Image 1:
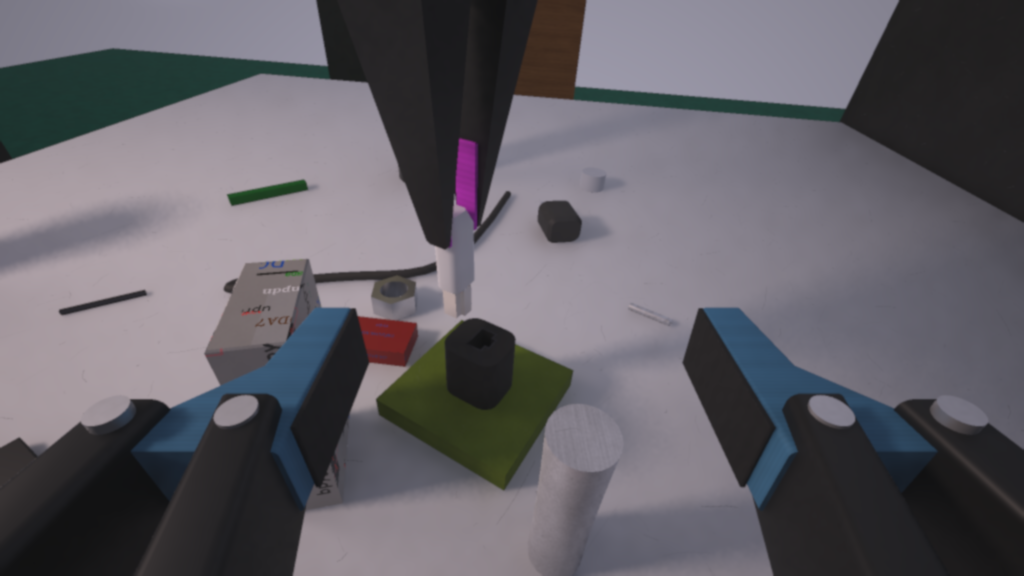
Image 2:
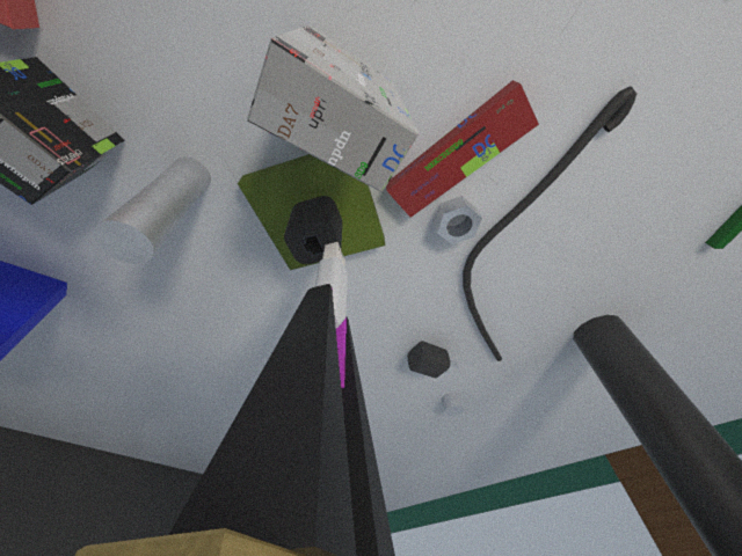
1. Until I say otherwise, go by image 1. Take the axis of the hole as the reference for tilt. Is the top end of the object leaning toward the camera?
Yes
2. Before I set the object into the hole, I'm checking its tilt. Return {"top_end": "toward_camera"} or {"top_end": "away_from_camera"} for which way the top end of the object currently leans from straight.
{"top_end": "toward_camera"}
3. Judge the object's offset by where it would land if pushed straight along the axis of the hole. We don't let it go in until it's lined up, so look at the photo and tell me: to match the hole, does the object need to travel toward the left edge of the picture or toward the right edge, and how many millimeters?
Toward the right edge, 10.4 mm
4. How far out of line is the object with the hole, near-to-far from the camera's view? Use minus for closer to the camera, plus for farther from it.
+7.8 mm
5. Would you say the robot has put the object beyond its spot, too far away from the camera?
Yes
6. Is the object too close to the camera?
No.
